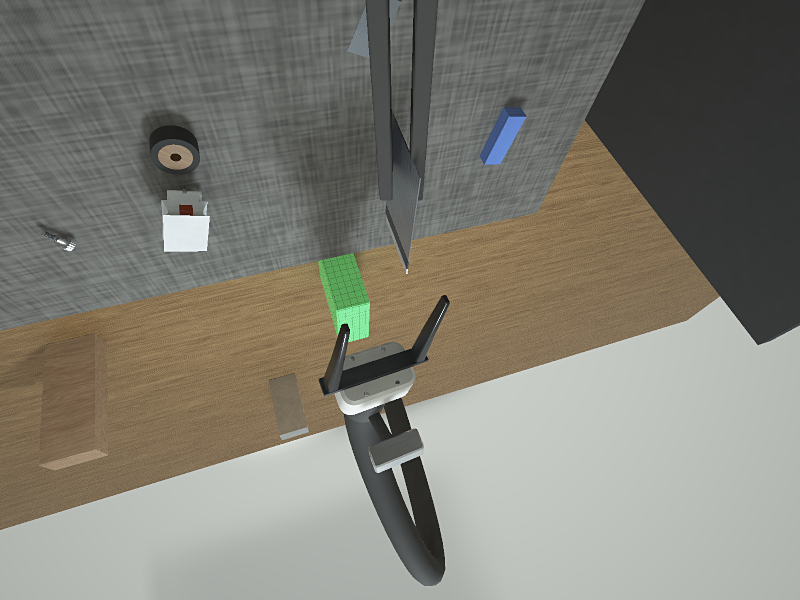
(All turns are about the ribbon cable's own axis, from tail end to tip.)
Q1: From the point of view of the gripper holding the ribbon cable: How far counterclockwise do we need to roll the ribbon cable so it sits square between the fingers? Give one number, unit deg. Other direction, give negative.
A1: -18.8
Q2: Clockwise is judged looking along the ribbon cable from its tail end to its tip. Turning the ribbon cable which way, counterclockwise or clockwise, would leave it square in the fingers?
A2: Clockwise
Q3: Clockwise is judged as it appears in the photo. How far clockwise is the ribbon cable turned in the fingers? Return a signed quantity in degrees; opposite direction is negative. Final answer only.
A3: -18.8
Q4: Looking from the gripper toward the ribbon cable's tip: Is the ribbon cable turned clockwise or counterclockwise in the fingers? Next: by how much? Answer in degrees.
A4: 18.8 deg counterclockwise
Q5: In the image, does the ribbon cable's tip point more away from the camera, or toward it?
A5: Away
